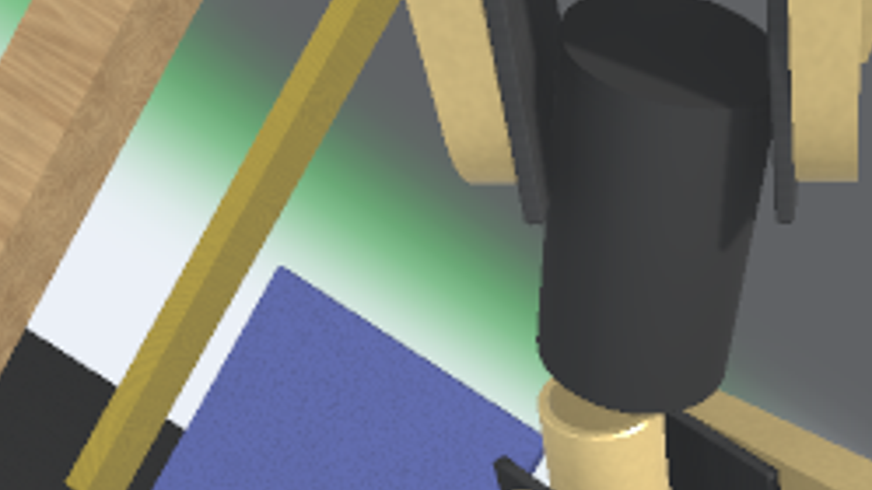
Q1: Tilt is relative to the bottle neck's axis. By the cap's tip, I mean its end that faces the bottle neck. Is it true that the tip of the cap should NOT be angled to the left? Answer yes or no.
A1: yes
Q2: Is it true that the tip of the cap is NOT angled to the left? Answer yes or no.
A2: no
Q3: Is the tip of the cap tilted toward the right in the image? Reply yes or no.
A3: no
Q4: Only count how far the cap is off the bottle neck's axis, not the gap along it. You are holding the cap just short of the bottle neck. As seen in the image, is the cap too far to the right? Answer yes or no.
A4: Yes
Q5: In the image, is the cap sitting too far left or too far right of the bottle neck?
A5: Right
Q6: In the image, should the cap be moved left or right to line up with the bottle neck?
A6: Left
